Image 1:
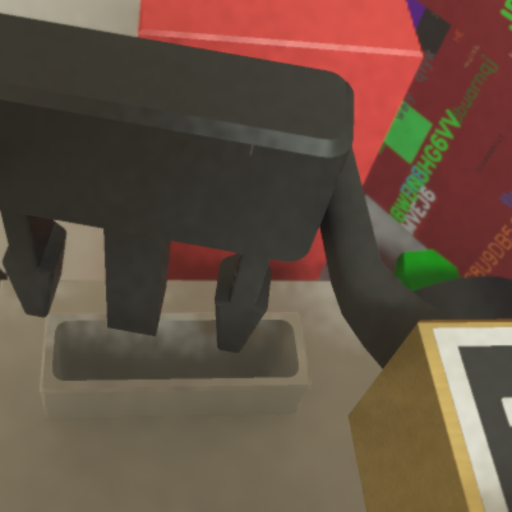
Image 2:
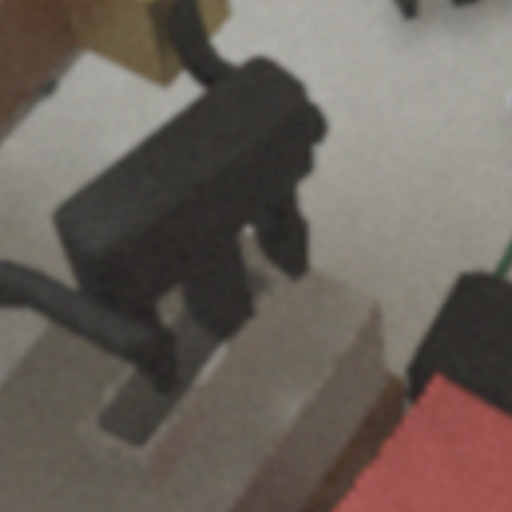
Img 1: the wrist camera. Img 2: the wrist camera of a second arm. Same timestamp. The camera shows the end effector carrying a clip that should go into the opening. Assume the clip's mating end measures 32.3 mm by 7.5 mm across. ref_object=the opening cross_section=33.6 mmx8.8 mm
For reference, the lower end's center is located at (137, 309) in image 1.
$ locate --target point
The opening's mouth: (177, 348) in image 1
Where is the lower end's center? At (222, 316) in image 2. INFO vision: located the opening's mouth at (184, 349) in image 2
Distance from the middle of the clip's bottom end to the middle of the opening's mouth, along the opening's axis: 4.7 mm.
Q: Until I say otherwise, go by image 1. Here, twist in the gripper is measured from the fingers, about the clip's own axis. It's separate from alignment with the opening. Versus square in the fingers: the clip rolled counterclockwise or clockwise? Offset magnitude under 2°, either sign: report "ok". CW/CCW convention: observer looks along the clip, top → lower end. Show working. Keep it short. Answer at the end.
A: Across its lower end, its midline runs from (31, 289) to (243, 328)
Square in the fingers, that would run from (27, 309) to (244, 308)
So it's rolled about 12° clockwise
Answer: Clockwise
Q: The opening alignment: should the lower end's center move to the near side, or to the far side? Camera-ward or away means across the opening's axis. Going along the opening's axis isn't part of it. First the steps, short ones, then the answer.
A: Image 1: lower end at (137, 309), opening at (177, 348)
Image 2: lower end at (222, 316), opening at (184, 349)
Let g be the gap along the axis, d the offset away from image 1's camera, and s the offset to the right in image 1
s ≈ -6.0 mm
In image 1 it looks 4.2 mm out along the axis: 0.42 g + 0.9 d + 0.07 s = 4.2
In image 2 it looks 3.1 mm out along the axis: 0.5 g - 0.73 d - 0.47 s = 3.1
Solving: g = 4.8 mm, d = 2.9 mm
Answer: Near side
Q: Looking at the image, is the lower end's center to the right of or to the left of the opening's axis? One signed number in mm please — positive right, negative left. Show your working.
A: Lower end at (137, 309), opening at (177, 348)
Gap along the axis ≈ 4.7 mm
Pushed straight in, it lands at (136, 325)
Its miss has a component of 43.5 px left
Scale that way ≈ 7.19 px/mm
Offset = 43.5 / 7.19 = 6.1 mm
Answer: -6.1
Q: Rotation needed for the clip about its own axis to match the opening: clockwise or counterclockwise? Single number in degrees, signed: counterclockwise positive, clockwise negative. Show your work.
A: Across its lower end, its midline runs from (31, 289) to (243, 328)
Matched to the opening, that would run from (27, 309) to (244, 308)
So it's rolled about 12° clockwise
Answer: 12
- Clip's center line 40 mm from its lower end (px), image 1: (145, 91)
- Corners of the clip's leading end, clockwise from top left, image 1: (39, 266), (246, 304), (240, 353), (23, 314)
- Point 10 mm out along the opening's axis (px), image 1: (183, 315)
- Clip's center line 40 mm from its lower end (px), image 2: (184, 158)
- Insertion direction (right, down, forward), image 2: [-0.02, 0.50, 0.87]
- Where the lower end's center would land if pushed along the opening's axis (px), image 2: (226, 332)
